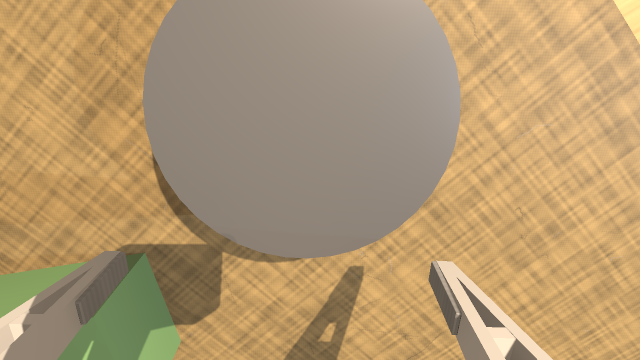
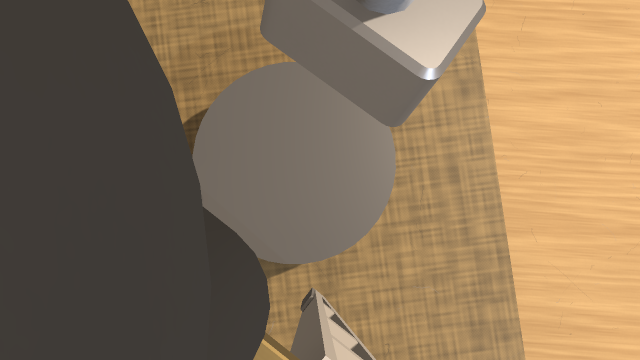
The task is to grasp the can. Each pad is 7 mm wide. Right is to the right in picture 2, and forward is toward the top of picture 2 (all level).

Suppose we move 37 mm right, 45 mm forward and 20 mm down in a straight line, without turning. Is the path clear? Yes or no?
No
